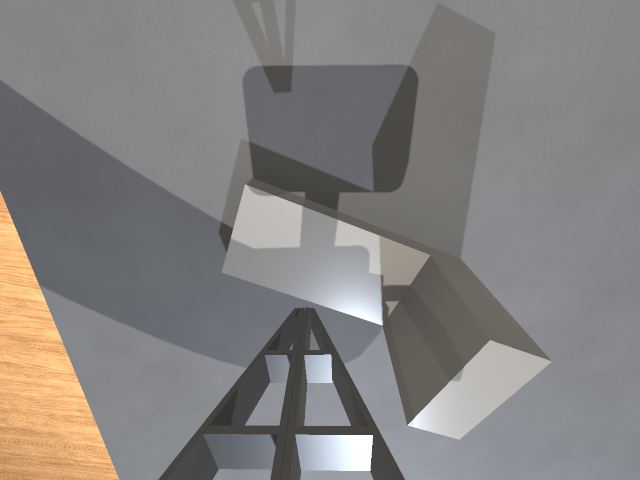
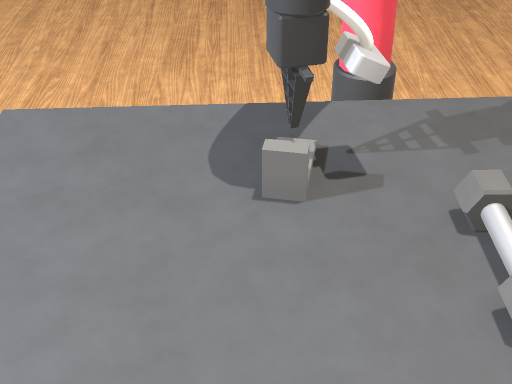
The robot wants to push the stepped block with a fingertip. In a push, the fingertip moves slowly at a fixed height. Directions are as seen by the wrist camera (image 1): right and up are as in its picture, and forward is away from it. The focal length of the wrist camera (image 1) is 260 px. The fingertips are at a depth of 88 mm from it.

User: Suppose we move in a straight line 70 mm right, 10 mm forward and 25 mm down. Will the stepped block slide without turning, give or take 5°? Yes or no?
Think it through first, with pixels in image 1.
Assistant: The push goes from [305, 318] to [491, 377].
In image 1, it goes mostly right.
The center of mass is at [385, 296]. Projected to the push's height, it's at [402, 349].
The push's line passes through the center of mass.
Pushing right, through the center of mass, slides it with almost no turn.
Answer: Yes
